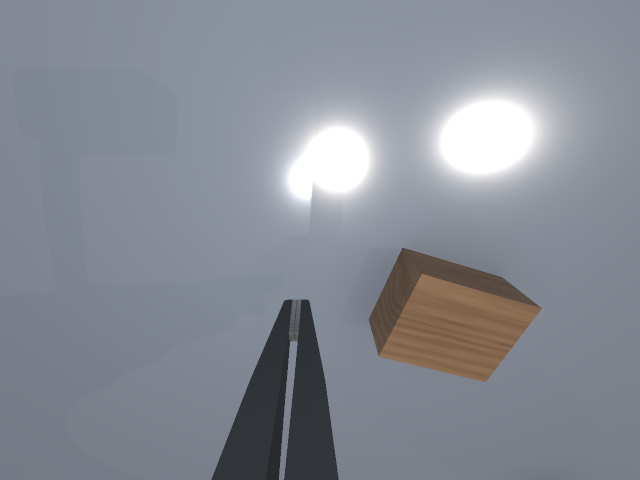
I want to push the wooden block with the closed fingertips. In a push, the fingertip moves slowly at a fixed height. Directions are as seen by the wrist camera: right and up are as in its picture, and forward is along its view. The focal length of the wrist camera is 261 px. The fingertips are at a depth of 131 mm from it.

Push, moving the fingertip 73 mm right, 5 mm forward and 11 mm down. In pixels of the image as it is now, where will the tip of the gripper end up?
[438, 321]

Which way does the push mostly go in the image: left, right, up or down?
right

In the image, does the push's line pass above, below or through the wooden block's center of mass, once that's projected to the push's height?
Through it

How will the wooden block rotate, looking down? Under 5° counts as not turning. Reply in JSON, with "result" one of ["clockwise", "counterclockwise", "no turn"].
{"result": "no turn"}

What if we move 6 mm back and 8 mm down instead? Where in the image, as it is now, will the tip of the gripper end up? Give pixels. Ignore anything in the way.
[296, 322]

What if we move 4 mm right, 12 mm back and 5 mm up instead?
[303, 298]
